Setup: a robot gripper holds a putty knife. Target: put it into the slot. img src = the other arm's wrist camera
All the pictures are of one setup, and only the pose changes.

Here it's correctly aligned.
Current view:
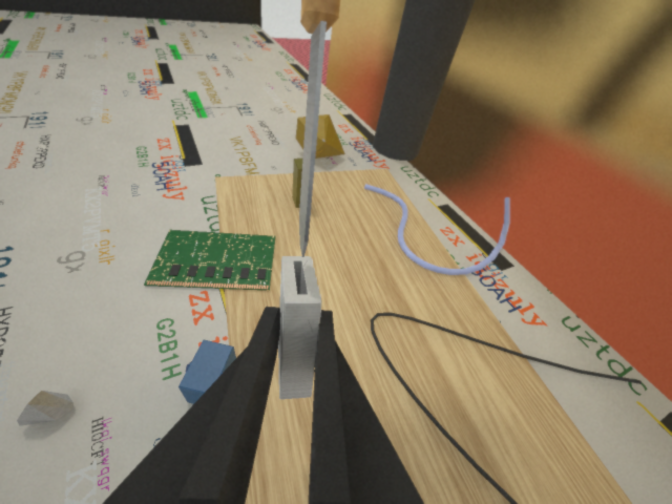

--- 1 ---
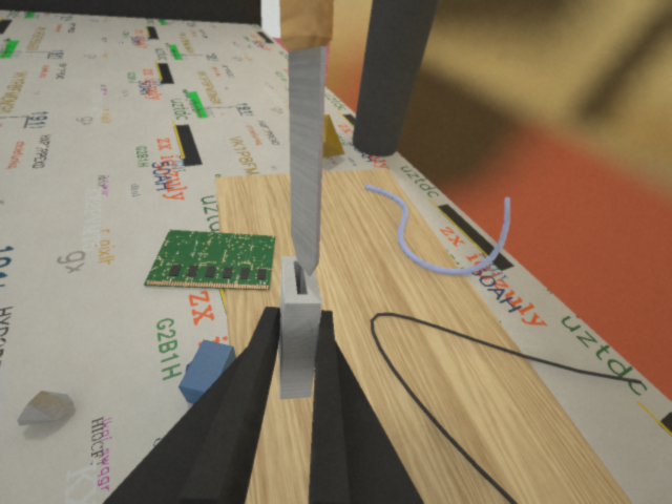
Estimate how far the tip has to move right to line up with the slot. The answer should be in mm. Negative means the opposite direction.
-1
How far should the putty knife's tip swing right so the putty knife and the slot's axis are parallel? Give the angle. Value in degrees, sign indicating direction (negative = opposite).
-4
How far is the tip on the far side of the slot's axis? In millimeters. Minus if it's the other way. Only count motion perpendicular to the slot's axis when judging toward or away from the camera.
-4

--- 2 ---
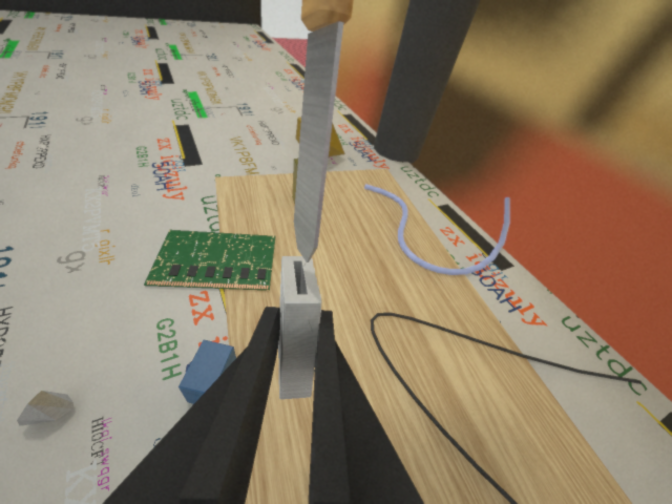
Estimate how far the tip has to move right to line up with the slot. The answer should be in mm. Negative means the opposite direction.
0
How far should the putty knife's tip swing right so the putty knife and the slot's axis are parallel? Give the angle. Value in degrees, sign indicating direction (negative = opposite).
1
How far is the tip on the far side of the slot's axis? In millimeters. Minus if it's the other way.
-4

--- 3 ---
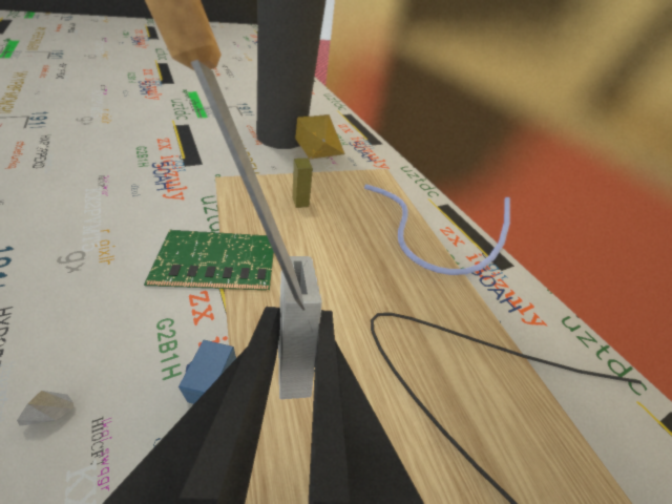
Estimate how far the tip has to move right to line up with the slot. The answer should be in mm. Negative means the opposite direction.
-1
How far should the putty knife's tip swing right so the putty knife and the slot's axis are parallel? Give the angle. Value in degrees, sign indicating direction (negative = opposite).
-23
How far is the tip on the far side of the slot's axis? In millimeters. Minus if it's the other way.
-19

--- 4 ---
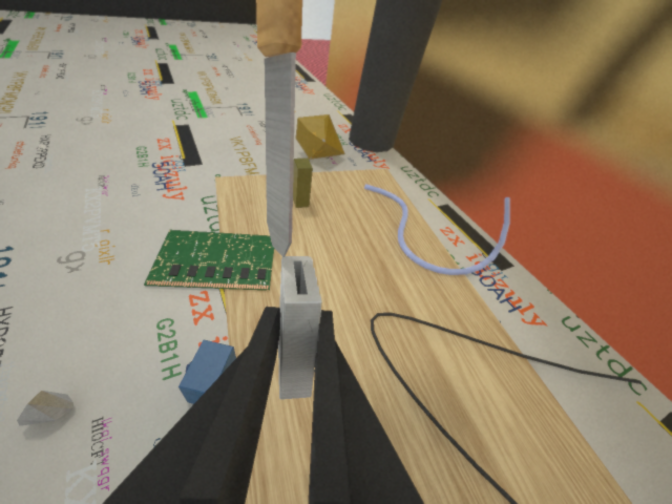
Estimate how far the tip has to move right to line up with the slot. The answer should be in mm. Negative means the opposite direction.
8
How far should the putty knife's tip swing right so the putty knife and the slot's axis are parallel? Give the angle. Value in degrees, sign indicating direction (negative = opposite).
-2
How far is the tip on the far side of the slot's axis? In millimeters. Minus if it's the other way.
10

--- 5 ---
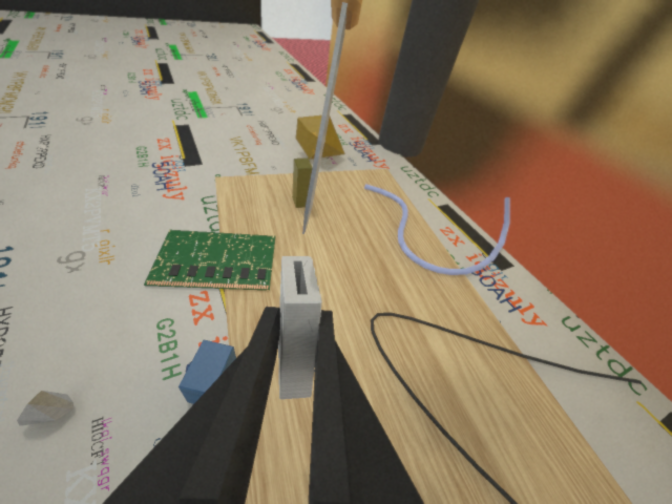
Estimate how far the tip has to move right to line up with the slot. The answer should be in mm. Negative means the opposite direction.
-1
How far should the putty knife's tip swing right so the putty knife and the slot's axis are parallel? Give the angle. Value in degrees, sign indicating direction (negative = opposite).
6
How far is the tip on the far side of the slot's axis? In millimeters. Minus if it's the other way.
3

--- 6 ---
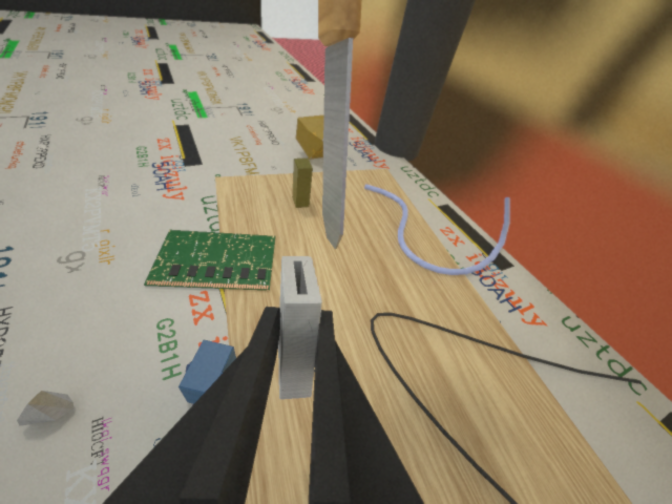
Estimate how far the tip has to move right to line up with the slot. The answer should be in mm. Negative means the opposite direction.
-10
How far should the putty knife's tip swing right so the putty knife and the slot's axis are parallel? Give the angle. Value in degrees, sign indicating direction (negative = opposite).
-5
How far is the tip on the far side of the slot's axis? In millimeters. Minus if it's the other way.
10
